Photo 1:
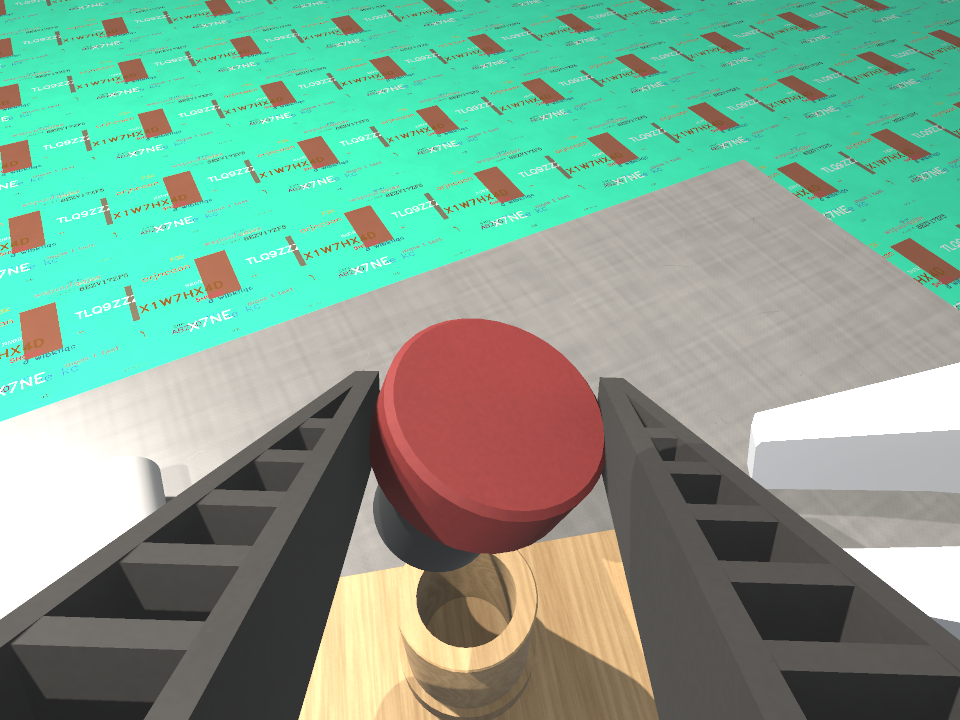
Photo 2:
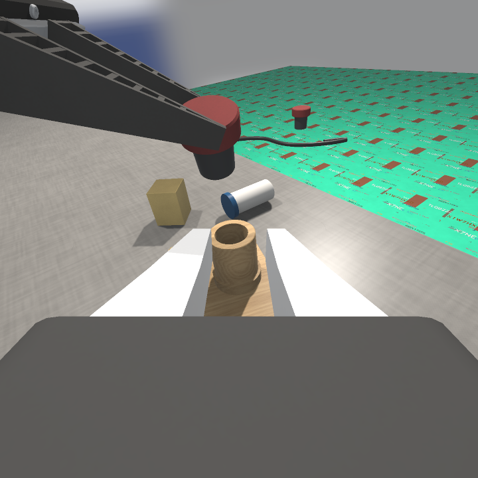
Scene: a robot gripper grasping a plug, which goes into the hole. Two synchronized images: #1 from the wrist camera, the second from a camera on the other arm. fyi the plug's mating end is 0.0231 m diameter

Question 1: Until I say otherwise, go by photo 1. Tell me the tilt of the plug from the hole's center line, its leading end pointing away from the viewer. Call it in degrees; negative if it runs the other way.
+3.5
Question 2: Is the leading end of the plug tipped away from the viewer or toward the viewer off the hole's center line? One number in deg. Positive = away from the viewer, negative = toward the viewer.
+3.5
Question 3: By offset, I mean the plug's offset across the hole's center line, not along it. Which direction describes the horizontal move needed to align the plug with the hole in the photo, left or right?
Right
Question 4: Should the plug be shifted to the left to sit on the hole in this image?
No
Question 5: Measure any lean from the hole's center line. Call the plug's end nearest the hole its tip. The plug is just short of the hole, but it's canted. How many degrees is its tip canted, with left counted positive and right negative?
+18.3°
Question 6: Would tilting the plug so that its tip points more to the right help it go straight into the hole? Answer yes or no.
yes
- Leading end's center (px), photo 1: [434, 510]
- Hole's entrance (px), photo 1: [466, 595]
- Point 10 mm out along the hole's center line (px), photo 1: [466, 578]
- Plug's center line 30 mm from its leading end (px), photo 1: [491, 422]
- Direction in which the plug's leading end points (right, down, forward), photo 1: [-0.32, 0.59, 0.74]
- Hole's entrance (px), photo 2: [231, 233]
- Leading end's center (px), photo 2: [217, 166]
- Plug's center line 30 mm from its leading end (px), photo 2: [207, 121]
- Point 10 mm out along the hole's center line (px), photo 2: [229, 221]
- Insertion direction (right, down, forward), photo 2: [0.10, 0.77, 0.63]
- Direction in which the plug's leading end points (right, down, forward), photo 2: [0.08, 0.53, 0.84]
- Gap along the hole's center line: 47.0 mm
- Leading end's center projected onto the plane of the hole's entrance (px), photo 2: [227, 229]
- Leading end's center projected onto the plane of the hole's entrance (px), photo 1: [444, 605]
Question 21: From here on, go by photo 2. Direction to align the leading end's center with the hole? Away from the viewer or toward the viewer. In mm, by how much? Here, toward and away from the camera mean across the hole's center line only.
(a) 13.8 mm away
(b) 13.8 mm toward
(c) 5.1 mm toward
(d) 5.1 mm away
c
